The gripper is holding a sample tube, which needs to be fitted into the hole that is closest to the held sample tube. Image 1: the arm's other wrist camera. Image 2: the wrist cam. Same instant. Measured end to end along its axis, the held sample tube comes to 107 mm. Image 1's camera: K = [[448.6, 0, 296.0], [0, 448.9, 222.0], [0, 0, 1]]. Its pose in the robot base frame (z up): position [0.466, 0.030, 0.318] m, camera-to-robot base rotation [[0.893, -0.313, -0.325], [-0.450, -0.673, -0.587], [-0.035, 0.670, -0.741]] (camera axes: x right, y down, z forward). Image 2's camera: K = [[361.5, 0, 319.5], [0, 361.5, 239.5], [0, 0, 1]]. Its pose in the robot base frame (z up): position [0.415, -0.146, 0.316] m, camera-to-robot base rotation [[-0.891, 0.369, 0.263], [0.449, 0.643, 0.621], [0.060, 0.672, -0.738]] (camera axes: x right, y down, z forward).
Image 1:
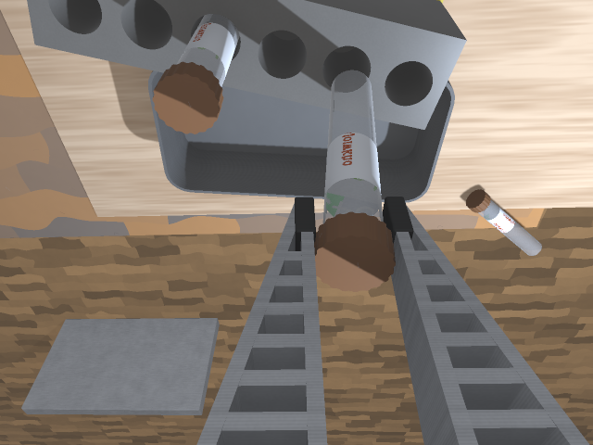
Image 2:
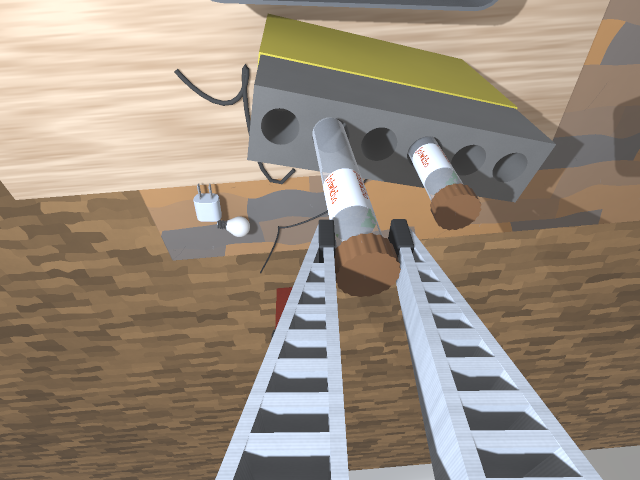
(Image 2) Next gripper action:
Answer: Swing the sample tube's rear end 3 deg to the left, pivoting on its leading end. Shift the sample tube 5.9 mm further from the camera. Then guide it straight in.
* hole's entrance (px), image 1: (346, 70)
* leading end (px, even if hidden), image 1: (351, 88)
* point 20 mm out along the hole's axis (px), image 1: (348, 90)
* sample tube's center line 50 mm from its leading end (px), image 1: (352, 150)
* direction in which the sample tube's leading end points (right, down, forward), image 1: [0.08, -0.67, 0.74]
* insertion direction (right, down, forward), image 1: [0.03, -0.67, 0.74]
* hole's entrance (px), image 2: (331, 136)
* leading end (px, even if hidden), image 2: (328, 132)
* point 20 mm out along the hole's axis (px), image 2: (334, 153)
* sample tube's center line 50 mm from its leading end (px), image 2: (342, 182)
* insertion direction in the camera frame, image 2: [-0.06, -0.67, 0.74]
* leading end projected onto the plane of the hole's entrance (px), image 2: (327, 127)
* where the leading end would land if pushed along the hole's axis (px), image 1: (350, 82)
